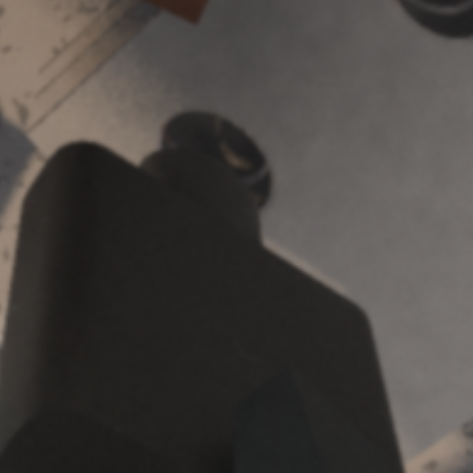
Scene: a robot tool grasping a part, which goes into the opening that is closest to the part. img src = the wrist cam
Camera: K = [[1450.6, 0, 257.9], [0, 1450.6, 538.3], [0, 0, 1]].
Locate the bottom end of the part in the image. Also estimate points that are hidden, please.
[197, 194]
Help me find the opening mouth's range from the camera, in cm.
25.1 cm
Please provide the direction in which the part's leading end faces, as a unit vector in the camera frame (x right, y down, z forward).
[-0.06, -0.63, 0.77]
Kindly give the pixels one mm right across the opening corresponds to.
6.0
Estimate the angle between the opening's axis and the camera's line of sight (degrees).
26
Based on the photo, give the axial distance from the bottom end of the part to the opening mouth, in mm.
20.8
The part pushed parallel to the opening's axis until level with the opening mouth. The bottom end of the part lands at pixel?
[197, 136]
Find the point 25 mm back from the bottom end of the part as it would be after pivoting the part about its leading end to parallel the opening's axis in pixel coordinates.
[197, 277]
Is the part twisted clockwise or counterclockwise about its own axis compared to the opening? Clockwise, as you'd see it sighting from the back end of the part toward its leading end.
counterclockwise
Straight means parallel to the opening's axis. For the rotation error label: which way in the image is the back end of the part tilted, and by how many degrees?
Right, 2°
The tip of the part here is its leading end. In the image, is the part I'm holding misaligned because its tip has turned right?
No
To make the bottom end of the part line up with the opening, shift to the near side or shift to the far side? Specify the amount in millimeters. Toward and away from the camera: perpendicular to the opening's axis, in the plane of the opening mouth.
5.7 mm to the far side
